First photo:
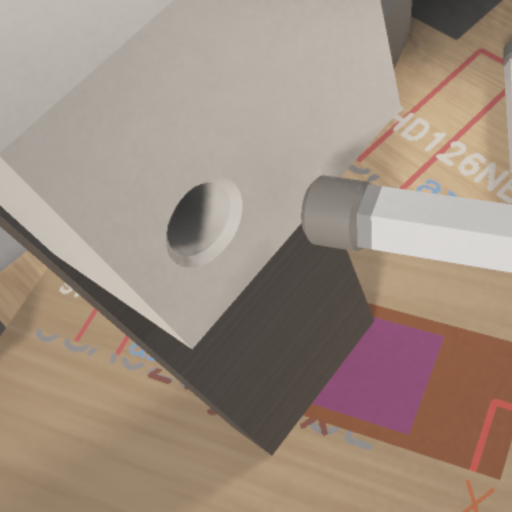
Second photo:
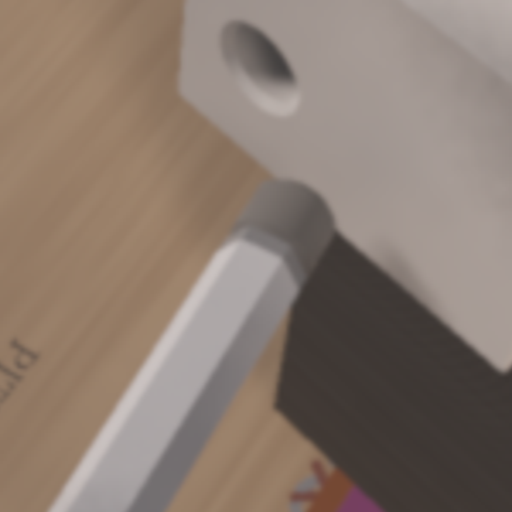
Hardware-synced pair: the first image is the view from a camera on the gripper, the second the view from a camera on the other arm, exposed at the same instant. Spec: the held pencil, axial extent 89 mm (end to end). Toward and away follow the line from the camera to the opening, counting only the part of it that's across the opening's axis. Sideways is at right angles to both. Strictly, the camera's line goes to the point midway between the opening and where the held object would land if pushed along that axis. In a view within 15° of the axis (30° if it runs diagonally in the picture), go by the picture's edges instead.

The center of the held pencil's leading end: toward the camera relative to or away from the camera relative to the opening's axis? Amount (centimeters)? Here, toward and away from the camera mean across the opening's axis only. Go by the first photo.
1.3 cm away

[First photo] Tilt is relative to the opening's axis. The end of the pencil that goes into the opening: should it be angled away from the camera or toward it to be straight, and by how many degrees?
Away from the camera, 5°

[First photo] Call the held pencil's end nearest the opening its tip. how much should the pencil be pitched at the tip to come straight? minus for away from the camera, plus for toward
-5°

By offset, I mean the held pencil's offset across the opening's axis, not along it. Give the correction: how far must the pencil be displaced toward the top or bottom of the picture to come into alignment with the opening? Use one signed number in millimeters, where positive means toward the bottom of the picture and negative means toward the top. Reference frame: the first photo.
+9 mm

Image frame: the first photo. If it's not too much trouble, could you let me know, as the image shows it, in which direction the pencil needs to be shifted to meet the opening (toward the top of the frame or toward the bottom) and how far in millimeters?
Toward the bottom of the frame, 9 mm

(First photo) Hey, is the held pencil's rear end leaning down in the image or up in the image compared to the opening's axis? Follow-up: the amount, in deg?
18° up

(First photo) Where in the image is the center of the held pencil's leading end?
(313, 209)

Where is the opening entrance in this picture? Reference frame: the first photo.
(206, 223)

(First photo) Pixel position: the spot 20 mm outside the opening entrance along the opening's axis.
(319, 290)

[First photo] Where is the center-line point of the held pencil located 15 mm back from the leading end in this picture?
(408, 223)

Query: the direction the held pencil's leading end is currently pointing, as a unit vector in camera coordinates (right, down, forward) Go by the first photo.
[-0.95, -0.17, 0.26]

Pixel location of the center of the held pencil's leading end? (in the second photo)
(299, 204)

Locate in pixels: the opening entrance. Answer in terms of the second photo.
(258, 68)

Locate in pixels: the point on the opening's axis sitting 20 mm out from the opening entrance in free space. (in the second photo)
(135, 156)

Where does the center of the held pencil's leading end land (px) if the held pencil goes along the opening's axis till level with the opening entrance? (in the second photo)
(330, 180)

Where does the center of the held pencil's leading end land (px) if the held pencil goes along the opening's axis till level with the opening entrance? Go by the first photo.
(287, 194)
